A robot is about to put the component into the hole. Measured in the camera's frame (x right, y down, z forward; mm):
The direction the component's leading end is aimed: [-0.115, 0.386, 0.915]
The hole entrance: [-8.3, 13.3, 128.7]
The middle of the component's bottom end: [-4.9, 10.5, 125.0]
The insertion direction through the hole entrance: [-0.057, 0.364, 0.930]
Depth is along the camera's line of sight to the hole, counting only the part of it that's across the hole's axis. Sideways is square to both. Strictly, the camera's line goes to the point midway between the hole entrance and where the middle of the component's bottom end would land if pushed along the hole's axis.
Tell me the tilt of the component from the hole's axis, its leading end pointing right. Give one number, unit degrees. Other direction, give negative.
-3.3

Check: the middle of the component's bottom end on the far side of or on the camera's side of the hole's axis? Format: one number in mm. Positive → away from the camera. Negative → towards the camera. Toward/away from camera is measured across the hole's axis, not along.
1

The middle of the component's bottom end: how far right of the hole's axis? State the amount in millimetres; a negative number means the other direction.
3

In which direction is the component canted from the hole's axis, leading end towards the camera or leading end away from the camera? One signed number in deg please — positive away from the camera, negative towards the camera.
-1.5
